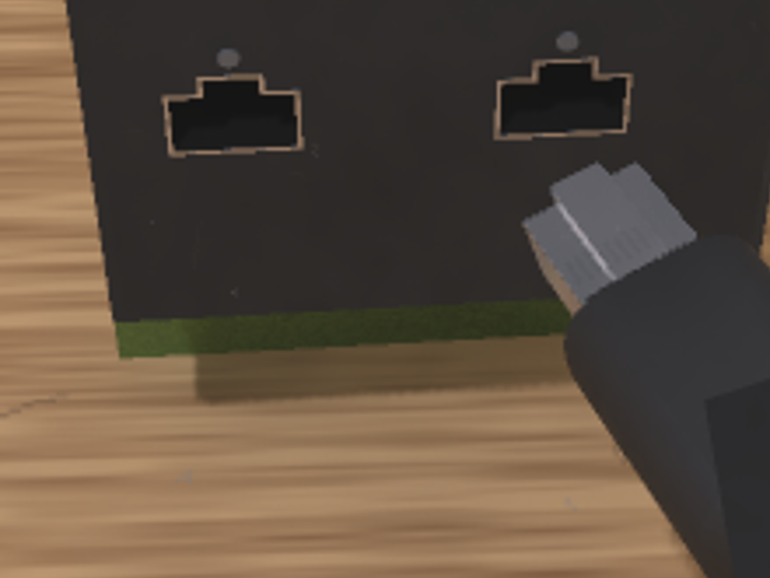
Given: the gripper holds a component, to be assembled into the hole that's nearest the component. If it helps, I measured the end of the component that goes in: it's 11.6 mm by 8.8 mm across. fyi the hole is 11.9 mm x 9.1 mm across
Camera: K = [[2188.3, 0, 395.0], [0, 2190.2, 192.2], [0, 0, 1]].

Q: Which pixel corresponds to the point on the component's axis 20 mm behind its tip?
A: [689, 350]

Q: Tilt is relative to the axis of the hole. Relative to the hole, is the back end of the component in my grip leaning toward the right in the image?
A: Yes

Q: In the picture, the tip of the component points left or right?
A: left

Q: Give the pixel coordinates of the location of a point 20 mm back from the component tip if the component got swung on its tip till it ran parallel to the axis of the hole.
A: [619, 389]

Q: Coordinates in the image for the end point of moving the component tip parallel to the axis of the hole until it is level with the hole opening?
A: [567, 99]

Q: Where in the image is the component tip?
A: [588, 215]

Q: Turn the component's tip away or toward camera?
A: toward

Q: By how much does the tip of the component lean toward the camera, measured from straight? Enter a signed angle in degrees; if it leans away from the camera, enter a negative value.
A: -7°

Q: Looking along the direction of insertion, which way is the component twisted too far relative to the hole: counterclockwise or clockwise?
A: counterclockwise

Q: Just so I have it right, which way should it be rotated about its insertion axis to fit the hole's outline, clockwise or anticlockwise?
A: Clockwise

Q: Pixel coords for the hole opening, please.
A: [562, 106]

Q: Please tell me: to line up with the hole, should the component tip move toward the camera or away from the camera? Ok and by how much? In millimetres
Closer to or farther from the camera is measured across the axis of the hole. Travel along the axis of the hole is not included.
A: away, 0.8 mm

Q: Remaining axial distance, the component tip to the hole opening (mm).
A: 15.2 mm
